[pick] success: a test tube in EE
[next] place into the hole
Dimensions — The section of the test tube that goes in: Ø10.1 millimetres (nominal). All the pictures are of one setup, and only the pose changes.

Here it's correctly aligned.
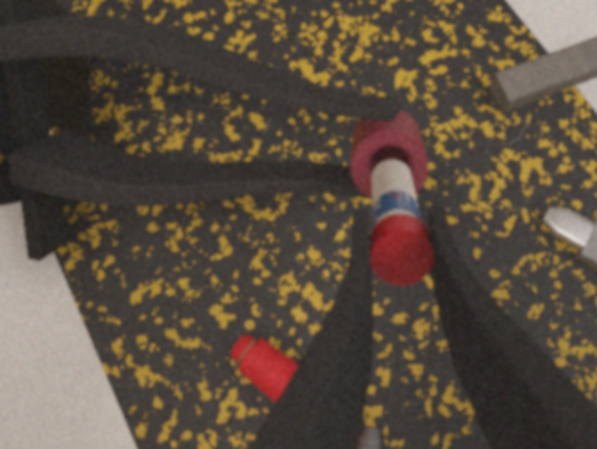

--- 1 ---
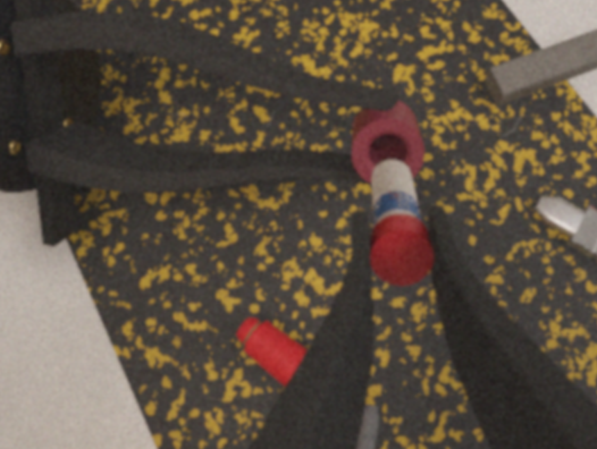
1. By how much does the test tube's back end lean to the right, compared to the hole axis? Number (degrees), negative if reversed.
0

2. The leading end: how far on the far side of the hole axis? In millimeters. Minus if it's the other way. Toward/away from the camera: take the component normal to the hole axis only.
-0.1
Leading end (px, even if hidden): (391,177)

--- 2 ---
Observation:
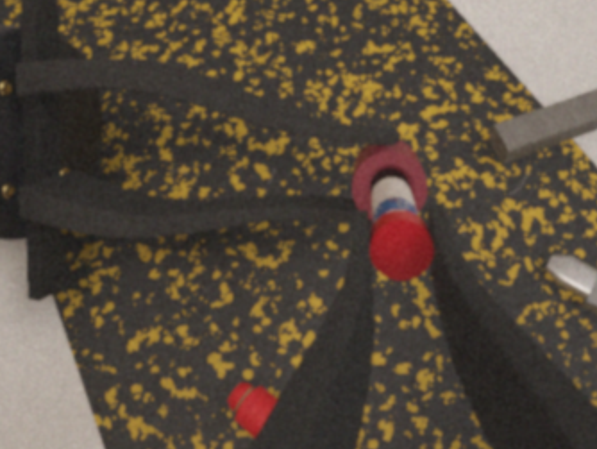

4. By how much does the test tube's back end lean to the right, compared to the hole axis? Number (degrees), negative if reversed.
0

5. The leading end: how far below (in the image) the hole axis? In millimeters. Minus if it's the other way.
-0.4
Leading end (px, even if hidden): (391,196)

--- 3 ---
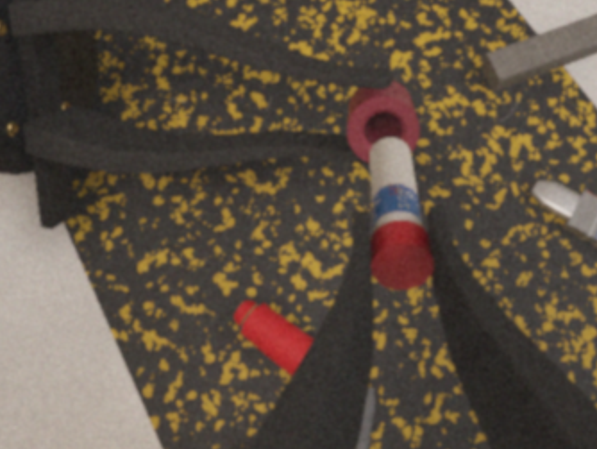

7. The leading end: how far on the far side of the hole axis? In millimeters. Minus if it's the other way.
-1.2
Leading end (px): (389,153)

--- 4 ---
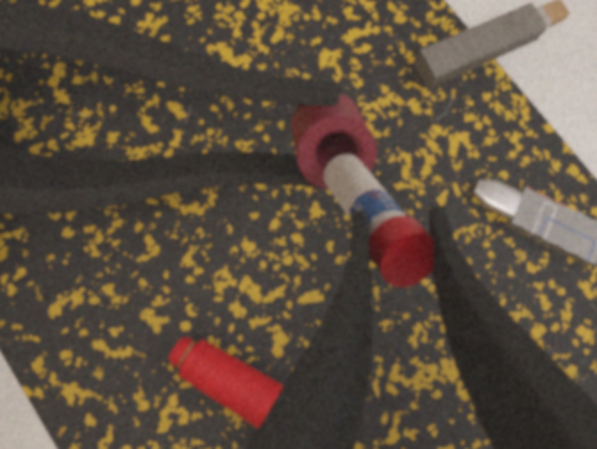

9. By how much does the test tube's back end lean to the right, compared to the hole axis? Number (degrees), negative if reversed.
9

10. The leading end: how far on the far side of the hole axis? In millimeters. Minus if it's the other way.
2.9
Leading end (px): (342,171)

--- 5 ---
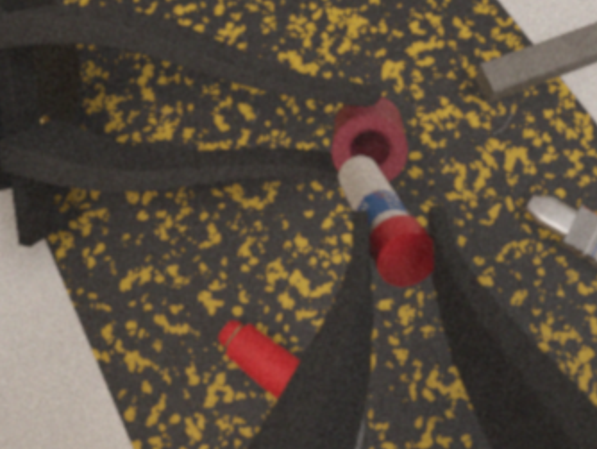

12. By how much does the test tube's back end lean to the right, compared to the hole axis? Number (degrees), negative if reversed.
14

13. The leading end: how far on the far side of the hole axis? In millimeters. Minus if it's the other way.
1.3
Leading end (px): (357,173)

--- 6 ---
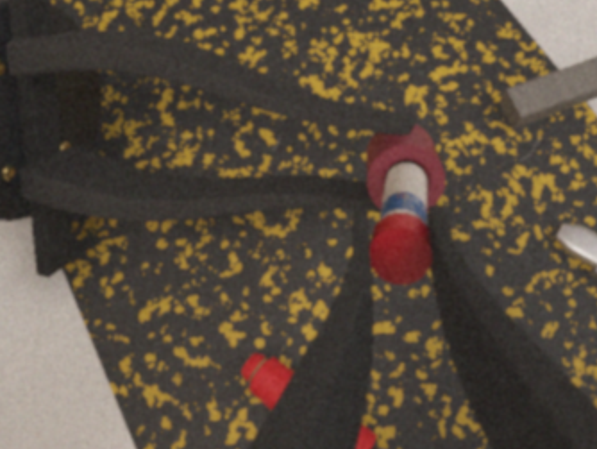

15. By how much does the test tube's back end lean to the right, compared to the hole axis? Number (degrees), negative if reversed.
-6

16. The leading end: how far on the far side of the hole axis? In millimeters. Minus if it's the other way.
-2.1
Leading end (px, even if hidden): (406,180)

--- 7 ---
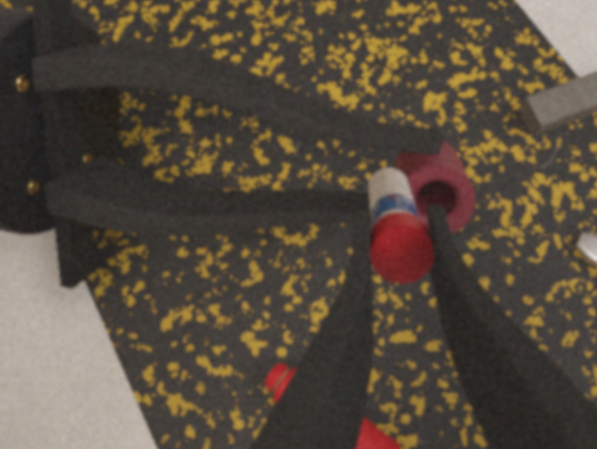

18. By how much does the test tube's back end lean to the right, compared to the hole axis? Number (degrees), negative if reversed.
2

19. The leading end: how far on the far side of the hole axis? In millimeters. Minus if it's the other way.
-8.5
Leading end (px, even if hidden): (388,185)
